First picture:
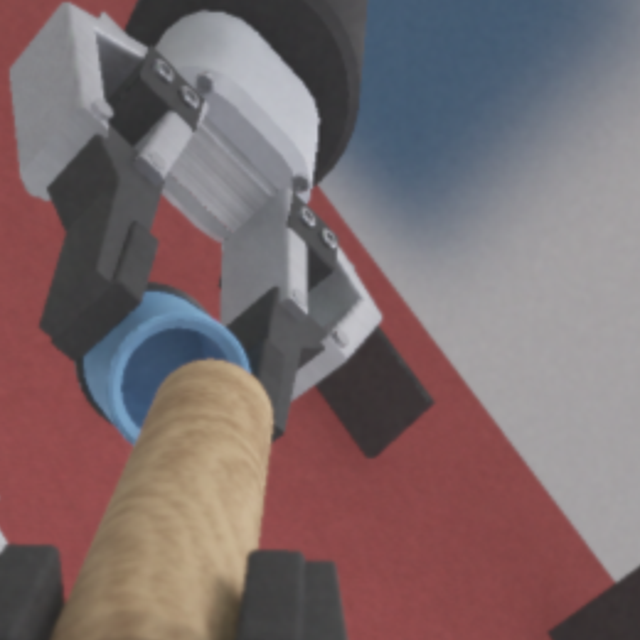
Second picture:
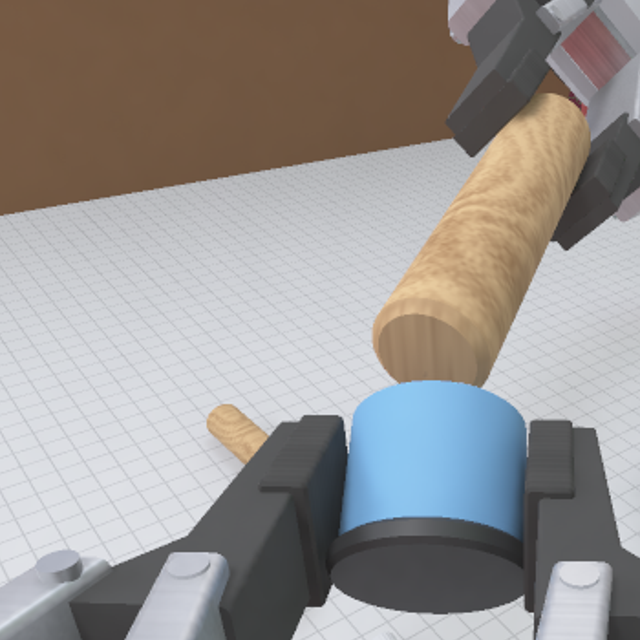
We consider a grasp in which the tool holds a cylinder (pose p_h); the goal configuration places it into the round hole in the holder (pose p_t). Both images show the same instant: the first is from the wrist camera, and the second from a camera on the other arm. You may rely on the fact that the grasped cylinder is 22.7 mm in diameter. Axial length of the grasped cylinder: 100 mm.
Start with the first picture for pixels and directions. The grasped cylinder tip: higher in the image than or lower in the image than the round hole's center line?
Lower
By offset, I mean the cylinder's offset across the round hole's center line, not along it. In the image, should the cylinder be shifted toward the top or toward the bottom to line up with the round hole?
Toward the top
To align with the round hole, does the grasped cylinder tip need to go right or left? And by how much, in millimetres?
Left, 2.4 mm
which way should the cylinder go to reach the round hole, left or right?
left
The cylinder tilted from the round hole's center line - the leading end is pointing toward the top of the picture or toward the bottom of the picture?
Up
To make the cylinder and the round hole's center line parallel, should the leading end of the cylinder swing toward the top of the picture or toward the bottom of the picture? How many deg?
Down, 3°
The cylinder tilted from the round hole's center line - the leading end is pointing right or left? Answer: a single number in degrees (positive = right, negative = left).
22
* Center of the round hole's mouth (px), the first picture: x=180, y=388
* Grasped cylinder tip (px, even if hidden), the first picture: x=213, y=416
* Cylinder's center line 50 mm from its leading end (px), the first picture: x=184, y=524
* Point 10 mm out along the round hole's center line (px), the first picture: x=193, y=401
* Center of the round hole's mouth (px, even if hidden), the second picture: x=440, y=428
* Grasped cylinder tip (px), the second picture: x=427, y=358
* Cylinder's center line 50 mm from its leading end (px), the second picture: x=500, y=225
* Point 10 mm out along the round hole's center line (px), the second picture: x=443, y=380
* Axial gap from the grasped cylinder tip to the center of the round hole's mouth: 14.6 mm
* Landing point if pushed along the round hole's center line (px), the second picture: x=422, y=427
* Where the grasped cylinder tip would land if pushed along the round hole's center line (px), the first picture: x=192, y=397
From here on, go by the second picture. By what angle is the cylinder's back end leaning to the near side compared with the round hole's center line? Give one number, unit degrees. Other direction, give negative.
-15
